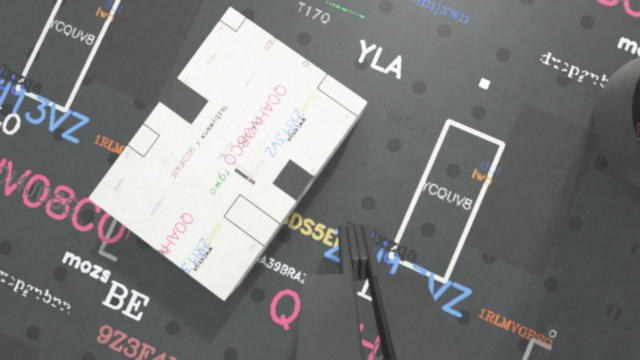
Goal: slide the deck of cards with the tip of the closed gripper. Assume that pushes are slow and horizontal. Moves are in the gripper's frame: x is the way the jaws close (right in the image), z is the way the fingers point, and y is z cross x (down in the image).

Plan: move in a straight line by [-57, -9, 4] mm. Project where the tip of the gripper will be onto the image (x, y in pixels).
[210, 209]

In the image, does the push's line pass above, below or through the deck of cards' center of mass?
Below it

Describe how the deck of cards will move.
It slides, and turns clockwise by about 30° (seen from above).
